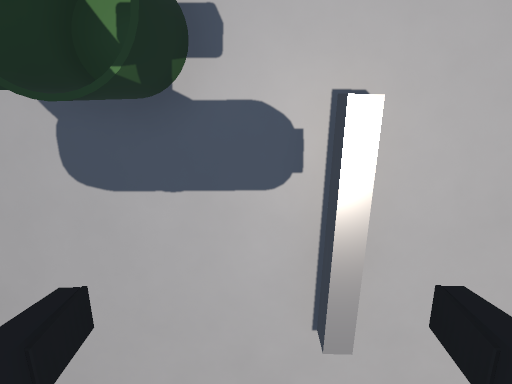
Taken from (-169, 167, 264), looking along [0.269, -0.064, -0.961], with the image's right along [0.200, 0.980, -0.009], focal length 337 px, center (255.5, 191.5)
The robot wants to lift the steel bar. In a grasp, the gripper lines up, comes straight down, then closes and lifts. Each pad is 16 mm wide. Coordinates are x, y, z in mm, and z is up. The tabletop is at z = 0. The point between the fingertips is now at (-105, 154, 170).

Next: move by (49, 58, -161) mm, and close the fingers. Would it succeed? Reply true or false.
true

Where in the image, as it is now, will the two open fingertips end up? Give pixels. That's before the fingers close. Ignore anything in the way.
(274, 225) and (409, 225)
